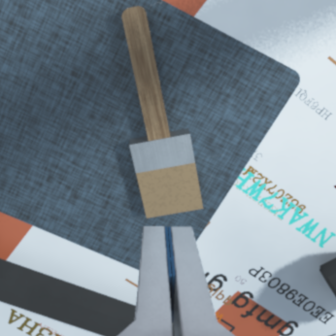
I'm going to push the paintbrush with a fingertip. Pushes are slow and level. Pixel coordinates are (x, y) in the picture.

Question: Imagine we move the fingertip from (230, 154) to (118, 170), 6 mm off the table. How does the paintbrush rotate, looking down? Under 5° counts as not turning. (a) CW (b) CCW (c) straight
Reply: a
